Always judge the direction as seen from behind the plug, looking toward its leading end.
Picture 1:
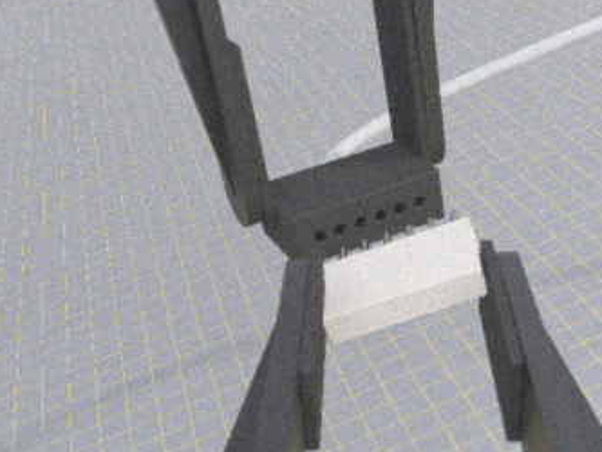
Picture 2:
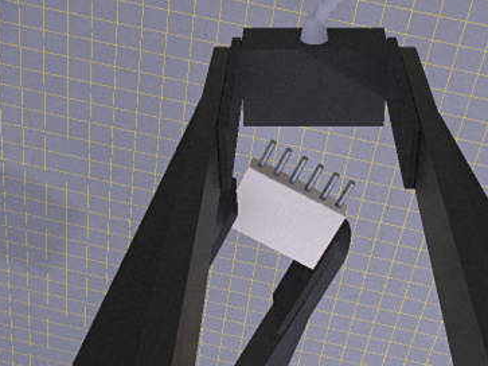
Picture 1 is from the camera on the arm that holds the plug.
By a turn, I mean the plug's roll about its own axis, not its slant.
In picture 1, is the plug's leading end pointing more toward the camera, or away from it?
away
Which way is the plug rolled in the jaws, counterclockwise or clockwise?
counterclockwise
